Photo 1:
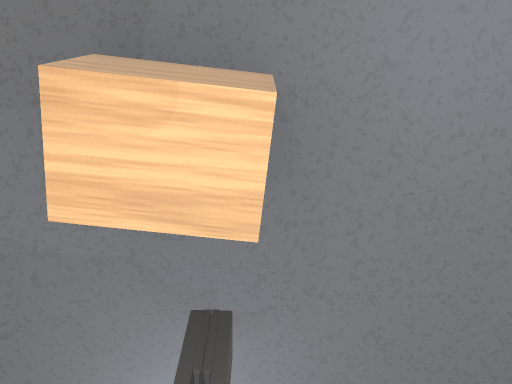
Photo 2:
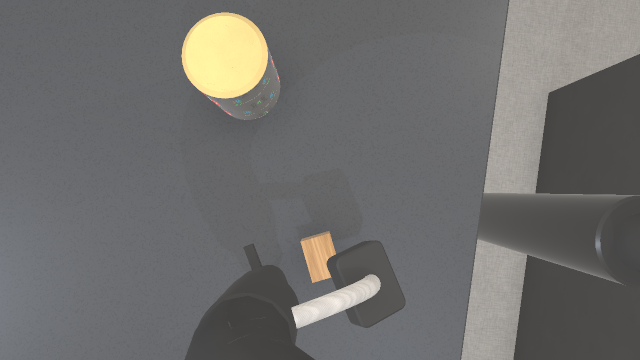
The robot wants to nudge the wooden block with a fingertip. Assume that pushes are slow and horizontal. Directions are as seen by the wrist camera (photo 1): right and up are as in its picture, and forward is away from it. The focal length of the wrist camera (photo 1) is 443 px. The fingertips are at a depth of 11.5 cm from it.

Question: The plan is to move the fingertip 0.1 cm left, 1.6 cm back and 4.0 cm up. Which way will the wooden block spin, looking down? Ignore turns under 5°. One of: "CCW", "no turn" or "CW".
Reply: CCW
